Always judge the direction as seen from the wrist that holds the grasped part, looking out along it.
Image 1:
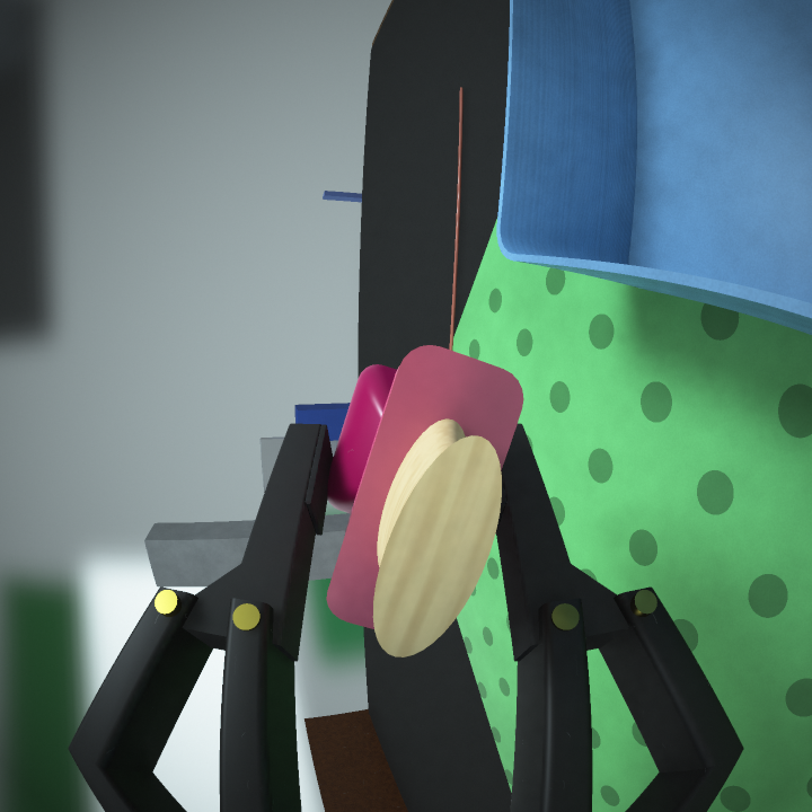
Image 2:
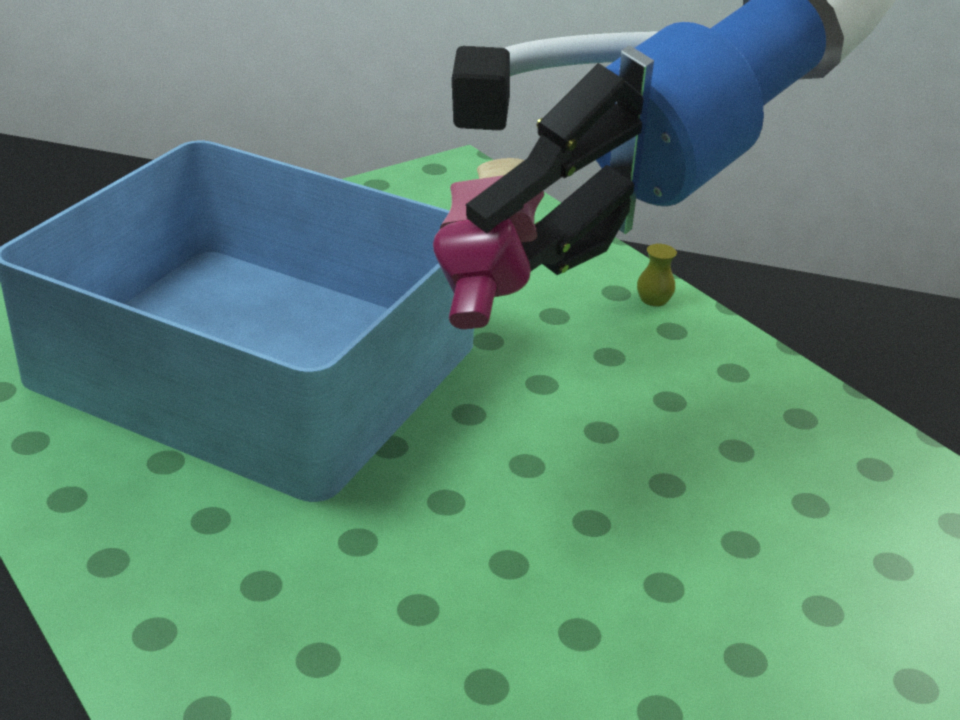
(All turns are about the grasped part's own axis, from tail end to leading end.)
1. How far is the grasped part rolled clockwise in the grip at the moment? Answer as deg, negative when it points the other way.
+18
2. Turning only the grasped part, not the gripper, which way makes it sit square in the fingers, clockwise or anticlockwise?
anticlockwise
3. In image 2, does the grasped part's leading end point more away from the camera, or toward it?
toward
